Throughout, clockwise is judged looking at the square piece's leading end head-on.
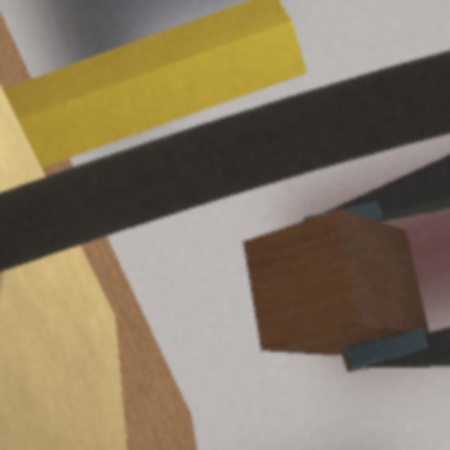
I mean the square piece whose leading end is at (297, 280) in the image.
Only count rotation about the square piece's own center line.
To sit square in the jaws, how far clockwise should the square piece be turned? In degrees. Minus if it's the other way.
-7.5
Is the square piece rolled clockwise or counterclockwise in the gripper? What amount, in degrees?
clockwise, 7.5°
